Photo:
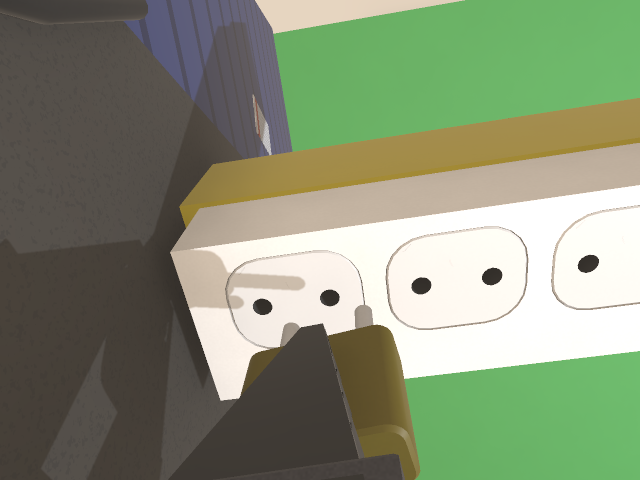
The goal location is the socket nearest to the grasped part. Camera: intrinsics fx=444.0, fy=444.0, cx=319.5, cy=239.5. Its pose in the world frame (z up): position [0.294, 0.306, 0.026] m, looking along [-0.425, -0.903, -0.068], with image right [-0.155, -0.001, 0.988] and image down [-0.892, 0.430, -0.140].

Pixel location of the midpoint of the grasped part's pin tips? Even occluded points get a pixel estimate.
[327, 319]
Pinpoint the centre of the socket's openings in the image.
[296, 302]
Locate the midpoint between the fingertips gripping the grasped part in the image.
[326, 366]
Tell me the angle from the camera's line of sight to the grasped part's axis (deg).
36
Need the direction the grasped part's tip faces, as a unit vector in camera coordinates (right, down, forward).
[0.04, -0.44, 0.90]
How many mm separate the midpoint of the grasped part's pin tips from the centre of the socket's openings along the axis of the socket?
10.8 mm
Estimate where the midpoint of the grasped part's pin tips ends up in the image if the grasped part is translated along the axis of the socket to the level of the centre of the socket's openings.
[326, 296]
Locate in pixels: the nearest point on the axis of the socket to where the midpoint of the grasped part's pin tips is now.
[293, 325]
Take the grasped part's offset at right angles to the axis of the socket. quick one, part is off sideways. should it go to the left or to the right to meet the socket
to the left
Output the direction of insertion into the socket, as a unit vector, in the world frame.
[0.00, -1.00, 0.00]
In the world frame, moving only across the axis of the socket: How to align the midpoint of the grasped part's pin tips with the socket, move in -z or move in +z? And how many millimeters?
8.7 mm -z
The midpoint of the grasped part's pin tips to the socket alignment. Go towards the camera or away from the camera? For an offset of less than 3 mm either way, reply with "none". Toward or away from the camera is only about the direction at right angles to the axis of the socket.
none
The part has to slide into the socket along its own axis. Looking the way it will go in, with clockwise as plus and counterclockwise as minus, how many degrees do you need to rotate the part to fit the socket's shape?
+9°
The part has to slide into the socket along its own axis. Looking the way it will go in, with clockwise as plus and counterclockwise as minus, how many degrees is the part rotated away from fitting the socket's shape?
-9°
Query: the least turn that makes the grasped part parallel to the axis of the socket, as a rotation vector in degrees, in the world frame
[2, 0, 0]
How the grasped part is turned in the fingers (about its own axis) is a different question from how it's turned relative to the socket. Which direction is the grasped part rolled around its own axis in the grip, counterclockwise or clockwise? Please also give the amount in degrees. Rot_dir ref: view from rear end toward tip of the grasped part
4° counterclockwise
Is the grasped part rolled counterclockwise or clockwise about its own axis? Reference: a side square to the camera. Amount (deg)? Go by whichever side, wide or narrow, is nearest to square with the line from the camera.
20° counterclockwise
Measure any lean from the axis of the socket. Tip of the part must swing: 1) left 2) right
1
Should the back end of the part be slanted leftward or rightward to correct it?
It should be slanted rightward.
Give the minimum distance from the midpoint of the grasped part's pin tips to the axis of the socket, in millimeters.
8.7
